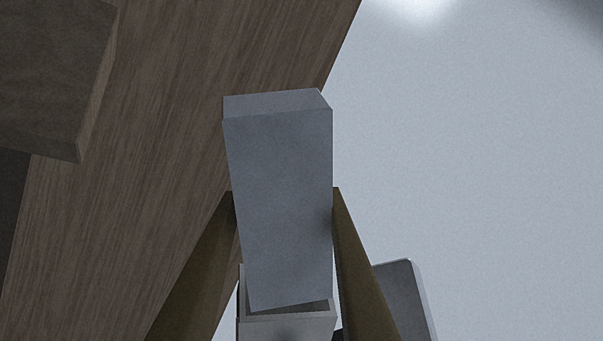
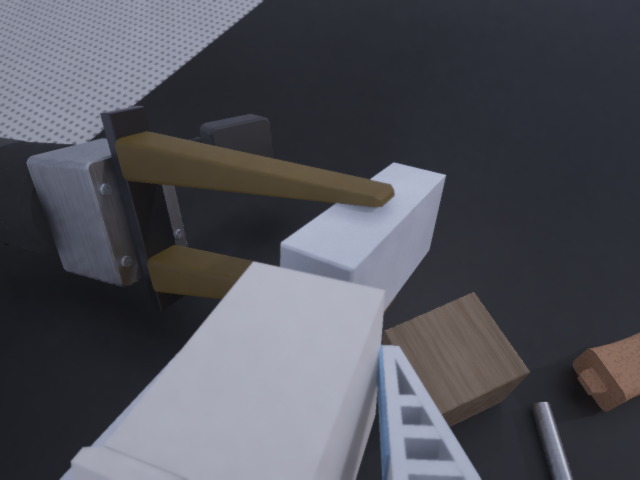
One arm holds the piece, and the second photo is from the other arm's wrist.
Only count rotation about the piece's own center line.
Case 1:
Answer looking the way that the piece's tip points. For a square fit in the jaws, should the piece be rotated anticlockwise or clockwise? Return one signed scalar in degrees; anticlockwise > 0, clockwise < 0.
-10
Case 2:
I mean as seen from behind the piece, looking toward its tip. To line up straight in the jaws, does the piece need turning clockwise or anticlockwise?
clockwise
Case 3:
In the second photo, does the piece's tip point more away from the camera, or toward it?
toward
